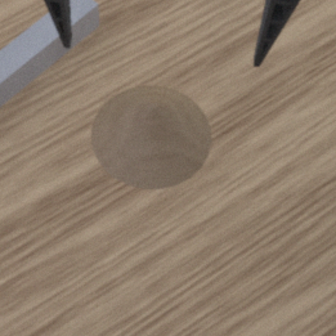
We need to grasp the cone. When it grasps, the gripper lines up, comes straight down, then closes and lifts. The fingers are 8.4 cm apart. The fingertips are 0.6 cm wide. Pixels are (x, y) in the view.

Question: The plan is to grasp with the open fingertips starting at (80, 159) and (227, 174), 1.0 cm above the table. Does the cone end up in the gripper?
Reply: No
